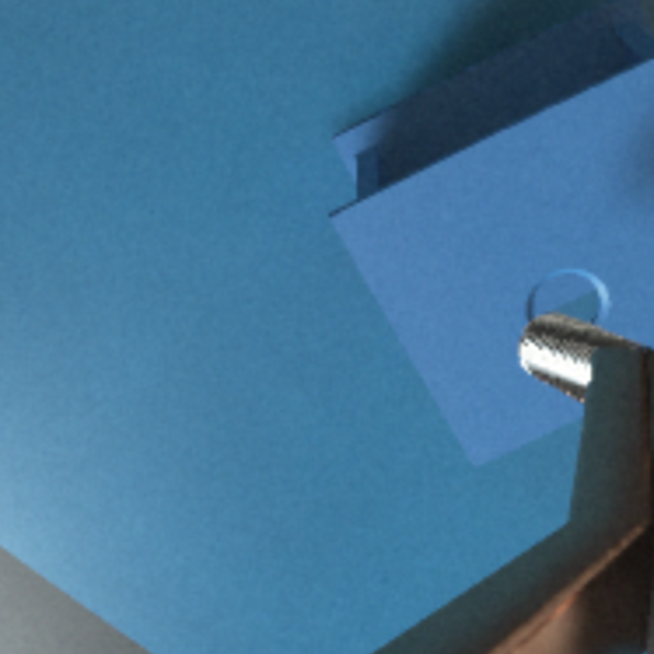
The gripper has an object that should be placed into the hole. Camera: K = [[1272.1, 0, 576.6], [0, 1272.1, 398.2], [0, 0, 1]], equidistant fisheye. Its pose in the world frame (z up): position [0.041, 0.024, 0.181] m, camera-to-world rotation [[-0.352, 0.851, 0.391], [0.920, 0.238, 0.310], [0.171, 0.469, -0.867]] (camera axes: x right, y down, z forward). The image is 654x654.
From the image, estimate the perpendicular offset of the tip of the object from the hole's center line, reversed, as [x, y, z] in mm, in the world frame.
[-1.2, 3.7, 0.0]

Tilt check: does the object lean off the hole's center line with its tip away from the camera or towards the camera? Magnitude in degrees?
12° away

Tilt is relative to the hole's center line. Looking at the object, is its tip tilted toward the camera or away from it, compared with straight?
away

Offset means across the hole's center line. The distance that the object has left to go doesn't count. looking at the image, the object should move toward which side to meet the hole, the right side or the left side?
the right side

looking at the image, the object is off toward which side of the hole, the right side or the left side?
the left side

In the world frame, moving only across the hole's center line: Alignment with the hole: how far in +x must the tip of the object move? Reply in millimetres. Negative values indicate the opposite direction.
-1.2

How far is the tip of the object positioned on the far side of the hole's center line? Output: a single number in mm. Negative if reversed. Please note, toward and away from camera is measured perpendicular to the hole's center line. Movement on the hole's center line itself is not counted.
-1.4

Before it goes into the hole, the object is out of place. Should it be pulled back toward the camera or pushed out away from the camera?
Pushed out

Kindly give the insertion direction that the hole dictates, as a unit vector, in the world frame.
[0.00, 0.00, -1.00]

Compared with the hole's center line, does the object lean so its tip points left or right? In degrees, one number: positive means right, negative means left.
-15

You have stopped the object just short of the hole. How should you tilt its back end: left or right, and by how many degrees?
Left, 15°

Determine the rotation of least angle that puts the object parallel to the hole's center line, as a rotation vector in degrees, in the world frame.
[5, 19, 0]
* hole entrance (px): (567, 307)
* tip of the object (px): (549, 346)
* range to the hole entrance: 15.5 cm
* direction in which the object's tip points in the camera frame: [-0.35, -0.19, 0.92]
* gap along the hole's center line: 10.6 mm
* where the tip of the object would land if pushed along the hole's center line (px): (536, 308)
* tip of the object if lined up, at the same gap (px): (583, 345)
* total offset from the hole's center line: 3.9 mm
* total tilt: 19°
